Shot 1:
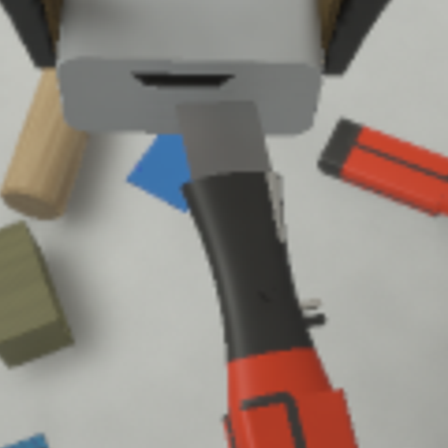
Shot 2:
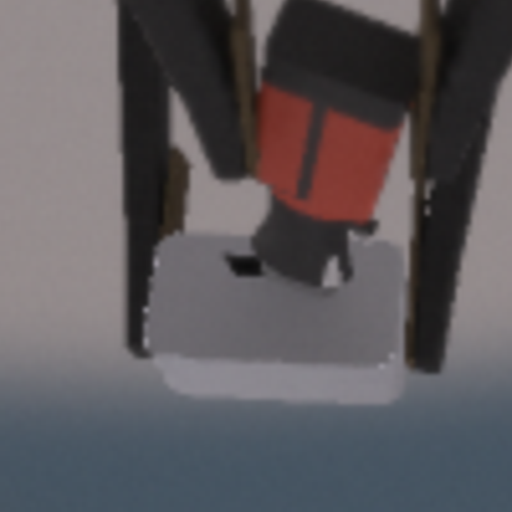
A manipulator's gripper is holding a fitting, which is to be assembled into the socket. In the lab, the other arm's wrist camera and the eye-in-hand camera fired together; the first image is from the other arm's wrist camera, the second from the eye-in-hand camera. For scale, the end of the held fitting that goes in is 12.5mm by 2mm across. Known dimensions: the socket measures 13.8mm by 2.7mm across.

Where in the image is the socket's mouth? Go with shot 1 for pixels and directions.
[182, 80]

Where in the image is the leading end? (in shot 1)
[213, 104]

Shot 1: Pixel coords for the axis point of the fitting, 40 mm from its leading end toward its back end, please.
[275, 371]

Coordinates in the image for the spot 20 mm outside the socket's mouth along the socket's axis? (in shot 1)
[178, 205]

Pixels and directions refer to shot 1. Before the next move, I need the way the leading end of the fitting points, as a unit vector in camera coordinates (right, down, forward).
[-0.20, -0.86, 0.47]

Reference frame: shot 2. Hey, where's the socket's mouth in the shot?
[270, 266]

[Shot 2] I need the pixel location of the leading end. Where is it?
[295, 282]

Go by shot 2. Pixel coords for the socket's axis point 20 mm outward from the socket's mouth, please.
[247, 205]

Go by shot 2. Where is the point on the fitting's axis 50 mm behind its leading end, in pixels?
[323, 156]

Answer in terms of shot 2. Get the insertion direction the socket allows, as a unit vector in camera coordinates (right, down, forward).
[0.14, 0.52, 0.84]

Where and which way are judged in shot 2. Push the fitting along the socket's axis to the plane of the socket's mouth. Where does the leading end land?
[297, 287]

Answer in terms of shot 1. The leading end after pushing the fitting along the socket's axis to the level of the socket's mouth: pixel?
[213, 93]

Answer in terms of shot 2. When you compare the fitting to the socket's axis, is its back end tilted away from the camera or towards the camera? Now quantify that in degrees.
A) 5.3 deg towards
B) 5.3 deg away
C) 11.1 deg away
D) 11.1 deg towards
D

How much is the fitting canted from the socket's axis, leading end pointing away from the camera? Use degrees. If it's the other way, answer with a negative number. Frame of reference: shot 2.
11.1

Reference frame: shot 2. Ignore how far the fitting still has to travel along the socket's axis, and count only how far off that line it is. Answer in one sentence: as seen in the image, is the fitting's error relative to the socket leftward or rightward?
Its error is rightward.

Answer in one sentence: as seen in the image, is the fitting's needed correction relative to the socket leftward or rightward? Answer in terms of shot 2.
Its needed correction is leftward.

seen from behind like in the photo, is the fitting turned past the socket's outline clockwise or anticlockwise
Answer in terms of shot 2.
clockwise

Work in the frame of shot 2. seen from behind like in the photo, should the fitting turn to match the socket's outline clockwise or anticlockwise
anticlockwise

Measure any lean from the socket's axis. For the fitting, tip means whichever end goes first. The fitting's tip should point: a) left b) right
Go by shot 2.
b

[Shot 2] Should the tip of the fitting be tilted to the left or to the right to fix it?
The tip should be tilted to the right.

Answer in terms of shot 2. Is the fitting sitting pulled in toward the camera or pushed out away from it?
Pulled in toward the camera, 4.9 mm.

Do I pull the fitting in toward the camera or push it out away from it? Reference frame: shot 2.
Push it out away from the camera, 4.9 mm.

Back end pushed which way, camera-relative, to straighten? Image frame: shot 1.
Toward the camera.

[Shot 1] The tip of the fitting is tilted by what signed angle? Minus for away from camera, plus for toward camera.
+6.6°
